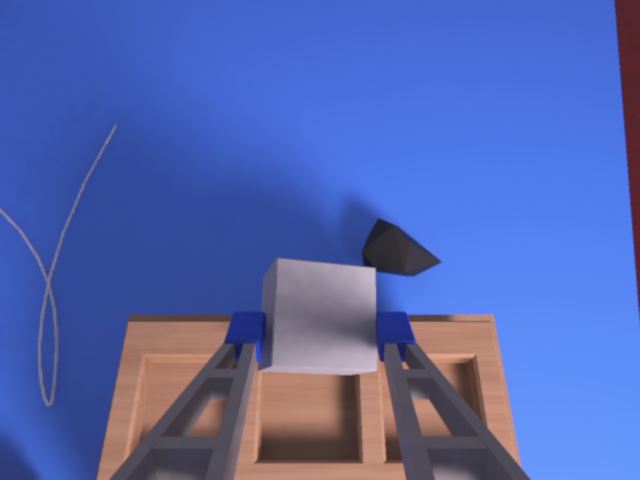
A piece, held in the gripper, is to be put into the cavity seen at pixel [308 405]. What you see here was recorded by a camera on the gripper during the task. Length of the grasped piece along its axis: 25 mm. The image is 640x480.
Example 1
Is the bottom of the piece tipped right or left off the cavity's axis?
Left

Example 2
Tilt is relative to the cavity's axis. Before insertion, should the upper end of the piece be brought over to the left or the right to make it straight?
left

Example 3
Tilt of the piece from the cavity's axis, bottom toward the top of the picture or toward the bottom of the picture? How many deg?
Up, 9°

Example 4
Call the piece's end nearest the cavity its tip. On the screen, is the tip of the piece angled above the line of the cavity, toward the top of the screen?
Yes

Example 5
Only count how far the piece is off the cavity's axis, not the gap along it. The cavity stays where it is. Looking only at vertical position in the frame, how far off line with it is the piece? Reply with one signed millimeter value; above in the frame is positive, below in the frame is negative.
+24 mm

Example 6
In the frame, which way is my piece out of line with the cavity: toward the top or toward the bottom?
top

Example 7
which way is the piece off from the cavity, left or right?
left

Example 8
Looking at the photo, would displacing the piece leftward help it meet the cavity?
No

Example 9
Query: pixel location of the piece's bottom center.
(305, 325)

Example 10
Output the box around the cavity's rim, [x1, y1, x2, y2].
[256, 356, 359, 459]

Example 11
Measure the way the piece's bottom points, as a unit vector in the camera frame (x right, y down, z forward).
[-0.28, 0.31, 0.91]

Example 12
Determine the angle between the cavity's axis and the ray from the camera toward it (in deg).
9°

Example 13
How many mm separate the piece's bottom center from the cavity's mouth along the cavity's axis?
Unclear from nearly end-on: probably 2 to 20 mm. A side view would help.

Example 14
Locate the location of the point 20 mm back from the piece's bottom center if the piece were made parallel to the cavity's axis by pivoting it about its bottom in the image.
(303, 305)

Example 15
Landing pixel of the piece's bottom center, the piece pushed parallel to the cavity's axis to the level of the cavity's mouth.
(306, 336)
